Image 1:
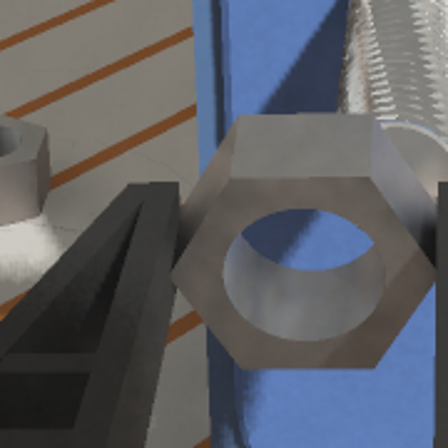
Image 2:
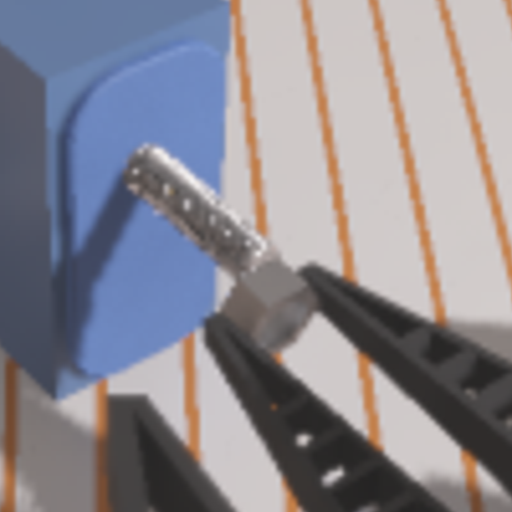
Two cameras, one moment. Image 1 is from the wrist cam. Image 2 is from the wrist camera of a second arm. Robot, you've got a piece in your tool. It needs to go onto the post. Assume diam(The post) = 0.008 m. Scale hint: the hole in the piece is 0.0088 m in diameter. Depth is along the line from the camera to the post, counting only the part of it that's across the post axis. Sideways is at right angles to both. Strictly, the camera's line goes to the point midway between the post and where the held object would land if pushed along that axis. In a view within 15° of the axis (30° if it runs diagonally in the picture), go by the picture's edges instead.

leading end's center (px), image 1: (309, 207)
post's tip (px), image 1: (396, 182)
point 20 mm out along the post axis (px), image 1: (387, 359)
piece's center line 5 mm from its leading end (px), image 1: (305, 257)
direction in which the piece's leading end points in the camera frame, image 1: [-0.01, -0.53, 0.84]
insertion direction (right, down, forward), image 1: [0.00, -0.44, 0.90]
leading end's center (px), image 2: (252, 295)
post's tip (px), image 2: (261, 268)
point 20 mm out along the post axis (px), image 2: (351, 347)
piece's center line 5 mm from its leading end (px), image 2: (274, 317)
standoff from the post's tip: 4 mm
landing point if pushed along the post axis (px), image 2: (235, 280)
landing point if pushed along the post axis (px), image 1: (313, 176)

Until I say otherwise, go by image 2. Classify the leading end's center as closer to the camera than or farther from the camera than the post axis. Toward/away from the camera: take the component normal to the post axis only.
closer

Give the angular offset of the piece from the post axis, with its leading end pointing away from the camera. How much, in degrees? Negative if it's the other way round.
-5

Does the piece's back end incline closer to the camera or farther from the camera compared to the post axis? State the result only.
farther

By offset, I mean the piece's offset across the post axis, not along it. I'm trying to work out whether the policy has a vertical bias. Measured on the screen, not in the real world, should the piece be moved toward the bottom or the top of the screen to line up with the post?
Top

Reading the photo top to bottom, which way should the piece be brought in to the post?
Toward the top
